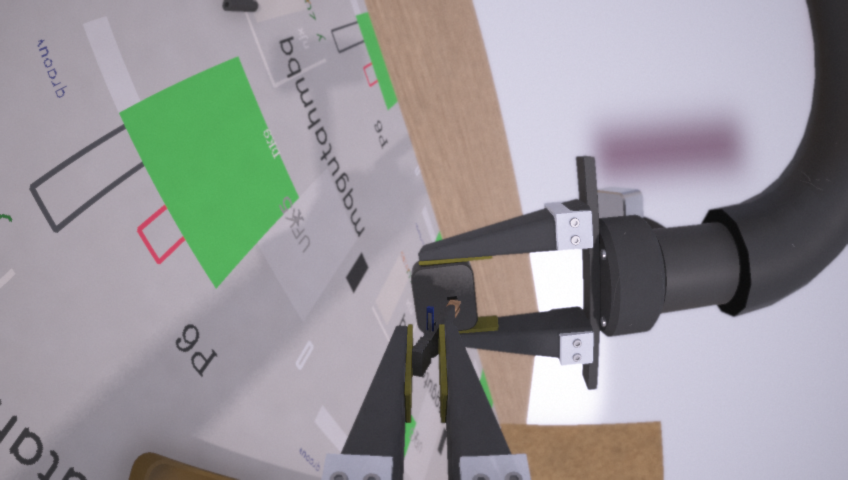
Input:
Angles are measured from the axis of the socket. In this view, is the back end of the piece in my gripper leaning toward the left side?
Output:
Yes
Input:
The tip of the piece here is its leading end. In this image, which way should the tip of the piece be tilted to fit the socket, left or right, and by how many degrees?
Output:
Left, 20.2 degrees
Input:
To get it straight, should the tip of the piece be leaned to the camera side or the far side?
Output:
Lean it 1.8° to the far side.
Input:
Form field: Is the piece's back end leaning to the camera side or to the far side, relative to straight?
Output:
The back end leans 1.8° to the far side.
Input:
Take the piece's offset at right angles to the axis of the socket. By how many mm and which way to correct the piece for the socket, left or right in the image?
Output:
1.1 mm left
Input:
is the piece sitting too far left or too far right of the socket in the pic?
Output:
too far right
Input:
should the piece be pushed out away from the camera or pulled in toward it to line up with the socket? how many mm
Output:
pushed out away from the camera, 2.0 mm
